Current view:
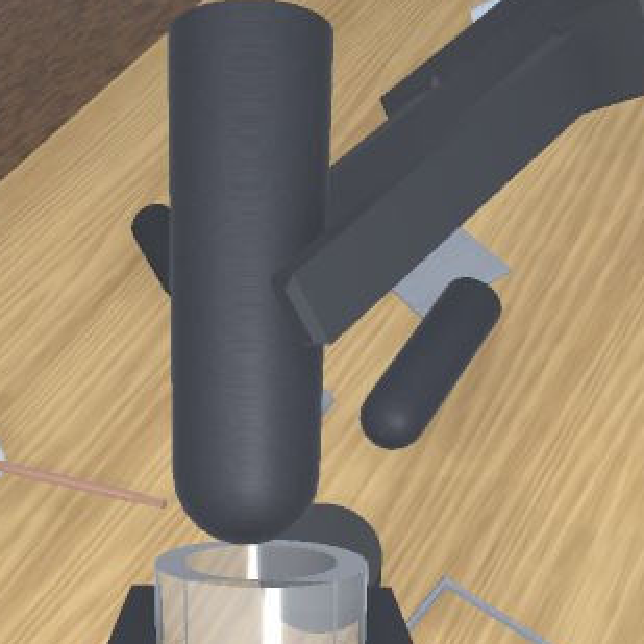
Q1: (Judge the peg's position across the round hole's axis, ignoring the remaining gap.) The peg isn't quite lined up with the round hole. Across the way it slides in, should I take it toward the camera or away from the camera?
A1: away
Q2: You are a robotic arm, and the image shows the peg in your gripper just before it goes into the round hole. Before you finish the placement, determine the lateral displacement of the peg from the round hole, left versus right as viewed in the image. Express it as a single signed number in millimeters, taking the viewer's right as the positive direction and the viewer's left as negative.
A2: -3 mm
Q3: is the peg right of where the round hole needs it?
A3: no
